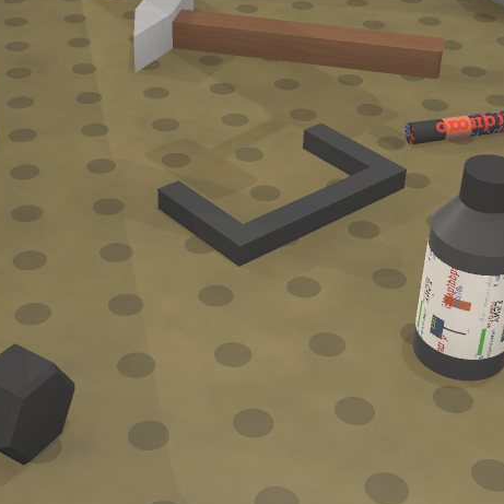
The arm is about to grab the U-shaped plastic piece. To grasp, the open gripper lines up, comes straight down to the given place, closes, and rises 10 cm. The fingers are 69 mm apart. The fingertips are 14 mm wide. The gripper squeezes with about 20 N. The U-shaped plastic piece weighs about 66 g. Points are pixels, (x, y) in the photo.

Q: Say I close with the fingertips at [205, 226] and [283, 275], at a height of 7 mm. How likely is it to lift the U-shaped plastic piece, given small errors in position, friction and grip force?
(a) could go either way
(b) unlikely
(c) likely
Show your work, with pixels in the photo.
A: Way in: a finger hits the U-shaped plastic piece at [210, 209].
Answer: b
